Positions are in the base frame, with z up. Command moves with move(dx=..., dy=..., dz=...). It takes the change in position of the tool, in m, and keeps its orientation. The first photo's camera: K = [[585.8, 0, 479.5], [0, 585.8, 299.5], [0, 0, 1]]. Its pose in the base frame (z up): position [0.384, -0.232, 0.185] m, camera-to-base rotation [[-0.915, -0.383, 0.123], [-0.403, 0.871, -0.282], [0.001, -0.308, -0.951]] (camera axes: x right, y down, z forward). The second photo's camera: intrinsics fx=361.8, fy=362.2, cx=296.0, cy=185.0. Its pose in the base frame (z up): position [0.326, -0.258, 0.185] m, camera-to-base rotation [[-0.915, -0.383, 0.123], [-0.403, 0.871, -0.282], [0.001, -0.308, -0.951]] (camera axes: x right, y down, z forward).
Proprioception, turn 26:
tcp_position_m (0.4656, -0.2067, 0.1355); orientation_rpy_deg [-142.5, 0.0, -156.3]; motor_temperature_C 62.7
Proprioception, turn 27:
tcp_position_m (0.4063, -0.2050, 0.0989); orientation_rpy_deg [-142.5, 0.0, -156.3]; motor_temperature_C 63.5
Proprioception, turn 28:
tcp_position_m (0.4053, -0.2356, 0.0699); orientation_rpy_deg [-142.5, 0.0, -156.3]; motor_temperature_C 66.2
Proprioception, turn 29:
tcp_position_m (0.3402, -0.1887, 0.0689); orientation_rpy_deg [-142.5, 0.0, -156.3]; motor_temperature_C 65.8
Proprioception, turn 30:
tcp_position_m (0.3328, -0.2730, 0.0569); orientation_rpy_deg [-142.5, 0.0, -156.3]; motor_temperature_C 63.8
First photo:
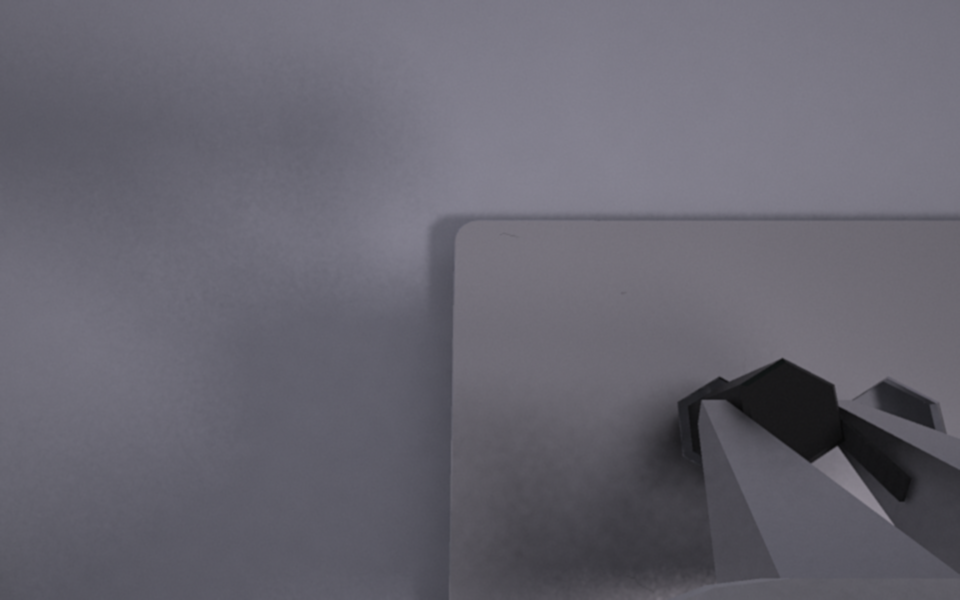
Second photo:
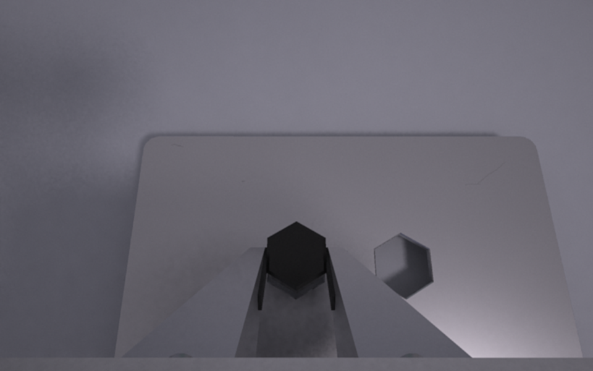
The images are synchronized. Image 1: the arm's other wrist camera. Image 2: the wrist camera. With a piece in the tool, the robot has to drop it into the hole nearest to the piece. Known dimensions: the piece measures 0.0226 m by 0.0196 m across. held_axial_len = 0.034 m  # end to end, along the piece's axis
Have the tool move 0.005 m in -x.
move(dx=-0.0050, dy=0.0000, dz=0.0000)
